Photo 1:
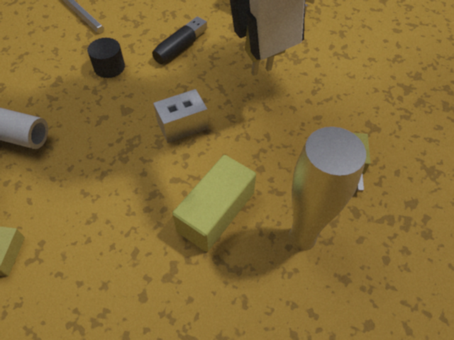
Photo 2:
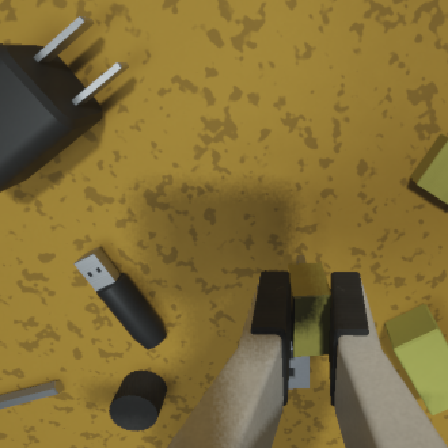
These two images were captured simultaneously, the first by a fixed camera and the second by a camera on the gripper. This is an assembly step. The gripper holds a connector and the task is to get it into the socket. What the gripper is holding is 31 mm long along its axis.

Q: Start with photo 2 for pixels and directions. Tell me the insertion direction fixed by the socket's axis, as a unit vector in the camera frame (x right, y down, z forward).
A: [-0.05, -0.42, 0.90]
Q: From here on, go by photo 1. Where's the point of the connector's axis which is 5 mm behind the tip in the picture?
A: (262, 64)
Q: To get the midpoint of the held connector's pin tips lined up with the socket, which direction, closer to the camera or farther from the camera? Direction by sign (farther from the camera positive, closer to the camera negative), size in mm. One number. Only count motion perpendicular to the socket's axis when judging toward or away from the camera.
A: -14
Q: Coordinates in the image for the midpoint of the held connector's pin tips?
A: (261, 71)
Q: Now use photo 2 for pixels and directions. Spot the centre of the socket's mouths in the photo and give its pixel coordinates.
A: (289, 364)
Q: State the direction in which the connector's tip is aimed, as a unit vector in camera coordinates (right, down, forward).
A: [-0.11, -0.40, 0.91]
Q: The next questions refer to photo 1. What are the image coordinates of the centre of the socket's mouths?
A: (180, 105)
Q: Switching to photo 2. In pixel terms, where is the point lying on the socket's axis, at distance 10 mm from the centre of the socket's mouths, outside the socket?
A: (289, 383)
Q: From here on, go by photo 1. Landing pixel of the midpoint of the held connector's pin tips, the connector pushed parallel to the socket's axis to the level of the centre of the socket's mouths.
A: (260, 85)
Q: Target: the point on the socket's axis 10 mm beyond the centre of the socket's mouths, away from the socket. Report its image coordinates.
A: (178, 91)
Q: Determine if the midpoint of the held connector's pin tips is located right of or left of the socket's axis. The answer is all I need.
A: right
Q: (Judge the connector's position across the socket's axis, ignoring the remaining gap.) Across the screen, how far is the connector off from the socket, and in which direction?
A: 41 mm to the right
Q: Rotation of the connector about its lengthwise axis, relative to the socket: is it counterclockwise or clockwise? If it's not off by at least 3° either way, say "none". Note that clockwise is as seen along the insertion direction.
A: none
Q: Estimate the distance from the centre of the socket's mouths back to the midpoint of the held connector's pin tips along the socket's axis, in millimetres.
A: 10
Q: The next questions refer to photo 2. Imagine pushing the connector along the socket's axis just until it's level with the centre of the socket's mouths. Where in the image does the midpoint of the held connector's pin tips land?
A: (299, 257)
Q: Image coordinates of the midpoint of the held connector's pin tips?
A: (300, 270)
